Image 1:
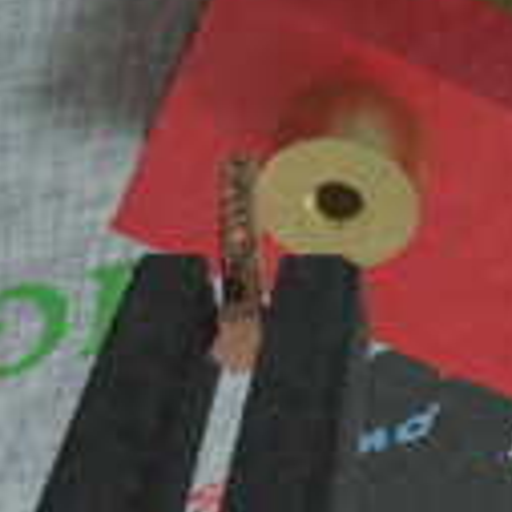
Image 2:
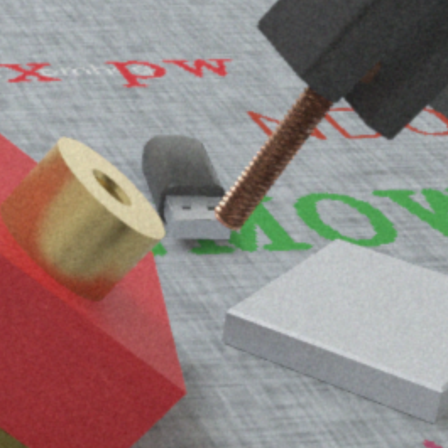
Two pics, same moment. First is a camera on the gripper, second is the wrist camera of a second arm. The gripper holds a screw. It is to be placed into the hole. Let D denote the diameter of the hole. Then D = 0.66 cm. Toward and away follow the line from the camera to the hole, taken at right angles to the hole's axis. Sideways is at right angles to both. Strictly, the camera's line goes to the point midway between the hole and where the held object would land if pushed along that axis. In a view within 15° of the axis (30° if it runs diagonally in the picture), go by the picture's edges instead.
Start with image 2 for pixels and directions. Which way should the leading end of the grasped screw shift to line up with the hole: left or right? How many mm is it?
Left, 16.1 mm
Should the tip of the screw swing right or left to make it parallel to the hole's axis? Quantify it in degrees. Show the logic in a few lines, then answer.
Tip at (226, 220)
20 mm back along its center line: (305, 115)
If it were straight, that would be at (323, 122)
The difference has a component of 19.0 px left
At about 6.89 px/mm, that's 19.0 / 6.89 = 2.8 mm
Its tail end leans asin(2.8 / 20) = 8° that way, so its tip points right
Answer: Left, 8°
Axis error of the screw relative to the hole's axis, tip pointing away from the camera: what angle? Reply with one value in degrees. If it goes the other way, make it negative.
+10
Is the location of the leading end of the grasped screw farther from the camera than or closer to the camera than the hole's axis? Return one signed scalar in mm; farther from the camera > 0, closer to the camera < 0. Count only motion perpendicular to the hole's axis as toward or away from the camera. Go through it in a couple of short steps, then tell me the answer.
Image 2: tip at (226, 220), hole at (112, 187)
Image 1: tip at (238, 168), hole at (336, 205)
Let g be the gap along the axis, d the offset away from image 2's camera, and s the offset to the right in image 2
s ≈ 16.1 mm
In image 2 it looks 8.2 mm out along the axis: 0.97 g + 0.24 d - 0.01 s = 8.2
In image 1 it looks -12.9 mm across the axis (right is positive): -0.56 d - 0.83 s = -12.9
Solving: g = 8.8 mm, d = -0.8 mm
Answer: -0.8
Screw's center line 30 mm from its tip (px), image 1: (244, 334)
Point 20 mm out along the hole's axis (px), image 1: (311, 309)
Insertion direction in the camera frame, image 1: [0.02, -0.64, 0.77]
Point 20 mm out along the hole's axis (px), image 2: (203, 90)
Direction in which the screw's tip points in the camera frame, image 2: [-0.47, 0.67, 0.58]
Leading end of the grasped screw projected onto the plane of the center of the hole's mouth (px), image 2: (186, 261)
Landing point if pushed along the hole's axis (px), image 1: (252, 126)
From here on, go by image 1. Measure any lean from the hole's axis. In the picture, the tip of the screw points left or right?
left
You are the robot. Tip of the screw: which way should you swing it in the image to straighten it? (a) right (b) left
a
